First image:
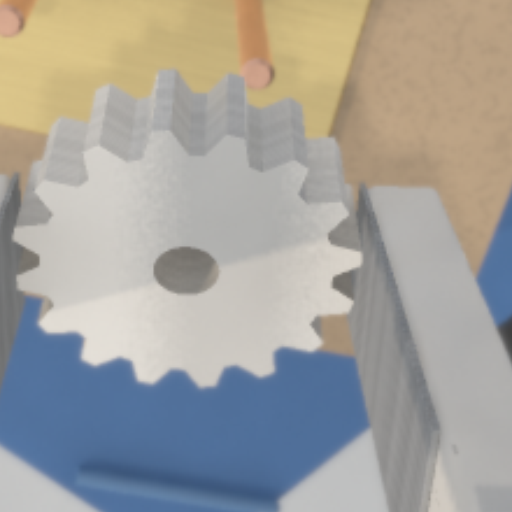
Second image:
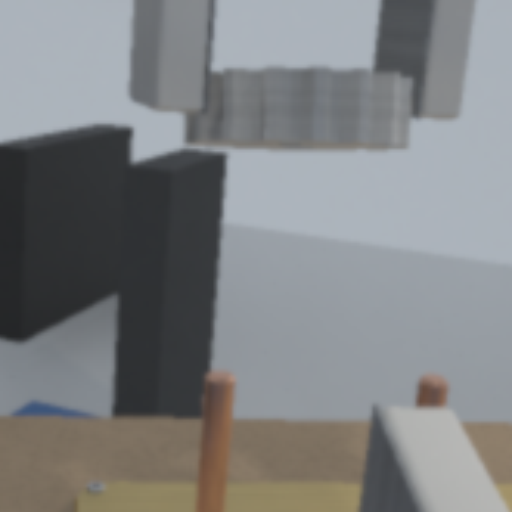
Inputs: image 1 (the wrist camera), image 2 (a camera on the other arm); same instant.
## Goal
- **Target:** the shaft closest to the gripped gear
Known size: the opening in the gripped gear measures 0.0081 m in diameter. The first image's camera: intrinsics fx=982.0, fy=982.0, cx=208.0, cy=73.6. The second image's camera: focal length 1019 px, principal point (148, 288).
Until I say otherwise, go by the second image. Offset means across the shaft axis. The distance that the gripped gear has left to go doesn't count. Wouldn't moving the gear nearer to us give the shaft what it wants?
Yes
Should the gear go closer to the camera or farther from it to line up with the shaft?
Closer
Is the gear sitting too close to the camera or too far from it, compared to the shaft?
Too far
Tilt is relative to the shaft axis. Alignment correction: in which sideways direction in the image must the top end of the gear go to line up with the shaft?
Right
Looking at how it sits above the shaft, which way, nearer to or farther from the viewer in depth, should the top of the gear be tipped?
Toward the viewer
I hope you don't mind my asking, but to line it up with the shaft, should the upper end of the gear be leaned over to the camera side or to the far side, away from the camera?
Camera side
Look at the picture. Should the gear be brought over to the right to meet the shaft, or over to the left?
left
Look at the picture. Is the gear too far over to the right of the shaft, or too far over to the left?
right
